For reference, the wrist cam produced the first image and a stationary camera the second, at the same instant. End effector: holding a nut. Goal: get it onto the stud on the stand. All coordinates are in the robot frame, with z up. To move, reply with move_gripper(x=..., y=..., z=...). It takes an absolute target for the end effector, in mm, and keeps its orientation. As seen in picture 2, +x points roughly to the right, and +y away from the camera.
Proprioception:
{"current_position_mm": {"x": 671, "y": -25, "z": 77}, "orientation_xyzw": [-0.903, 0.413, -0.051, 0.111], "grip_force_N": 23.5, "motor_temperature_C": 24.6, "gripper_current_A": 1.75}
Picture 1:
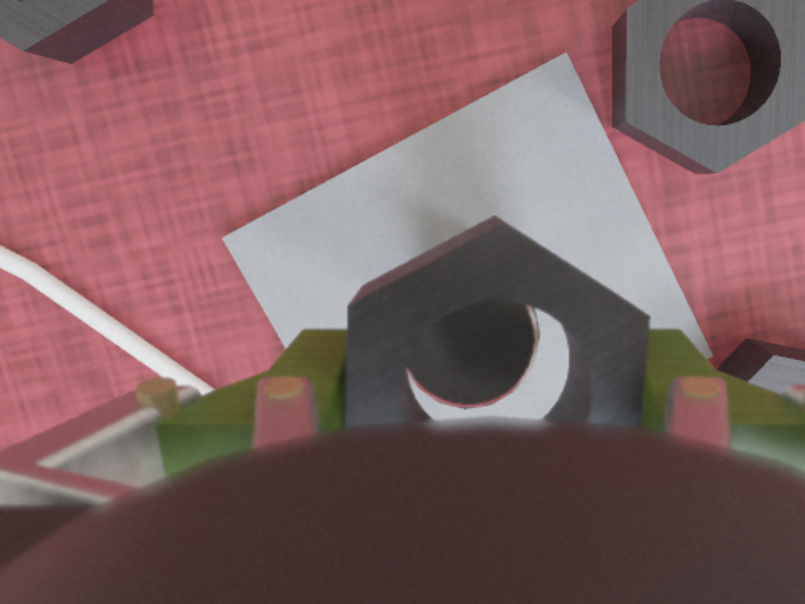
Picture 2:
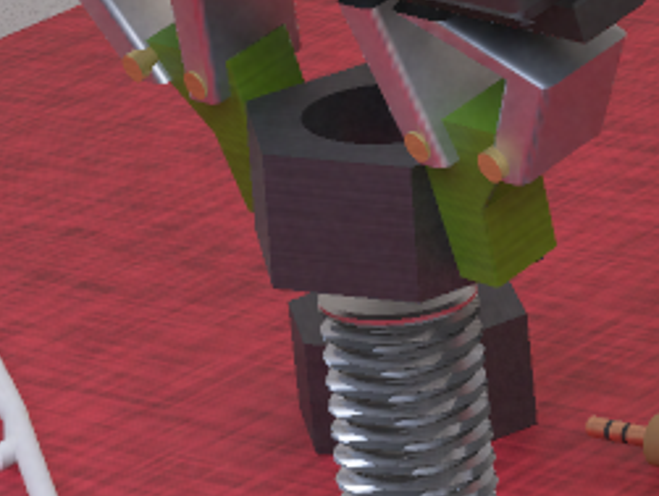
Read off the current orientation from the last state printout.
[-0.903, 0.413, -0.051, 0.111]
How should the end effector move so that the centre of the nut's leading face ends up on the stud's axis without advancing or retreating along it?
move_gripper(x=670, y=-21, z=77)
